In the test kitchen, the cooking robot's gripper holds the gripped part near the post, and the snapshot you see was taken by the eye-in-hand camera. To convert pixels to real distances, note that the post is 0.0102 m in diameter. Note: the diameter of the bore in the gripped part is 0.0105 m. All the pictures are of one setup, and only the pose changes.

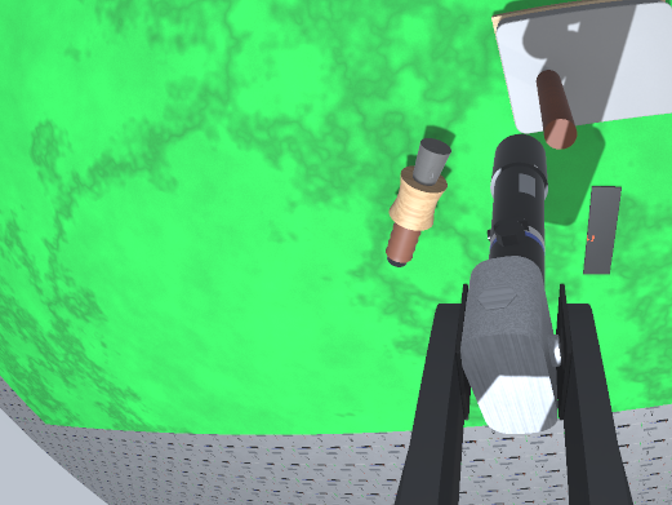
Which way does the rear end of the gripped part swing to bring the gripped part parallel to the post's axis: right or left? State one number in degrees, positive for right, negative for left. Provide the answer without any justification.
1
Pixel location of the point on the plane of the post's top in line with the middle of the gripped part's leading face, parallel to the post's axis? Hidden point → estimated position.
(519, 141)

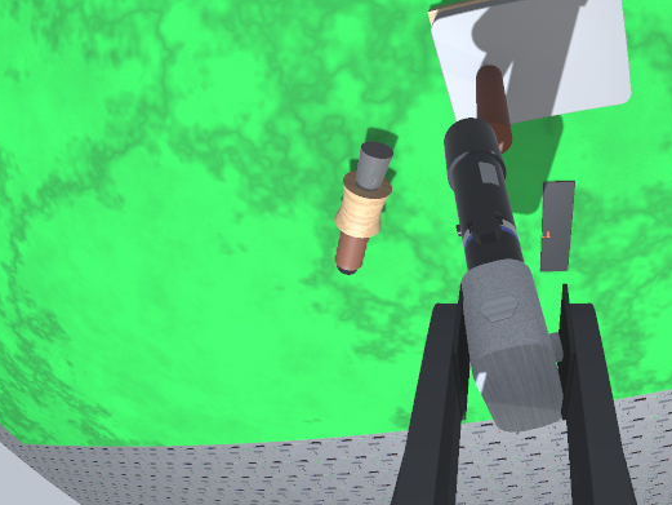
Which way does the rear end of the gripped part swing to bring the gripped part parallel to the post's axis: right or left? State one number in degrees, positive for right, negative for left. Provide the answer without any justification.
-6
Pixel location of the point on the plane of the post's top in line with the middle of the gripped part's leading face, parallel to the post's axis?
(469, 139)

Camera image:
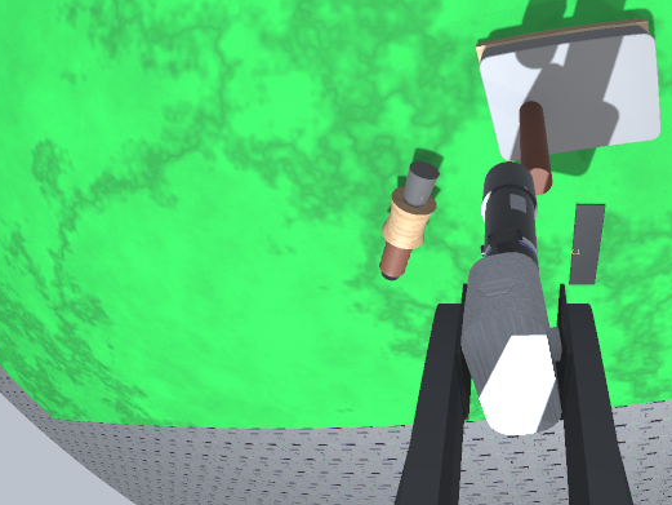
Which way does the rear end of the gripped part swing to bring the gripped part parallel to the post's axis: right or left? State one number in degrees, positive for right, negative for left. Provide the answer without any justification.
-1
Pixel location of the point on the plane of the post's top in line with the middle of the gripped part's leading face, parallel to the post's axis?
(509, 166)
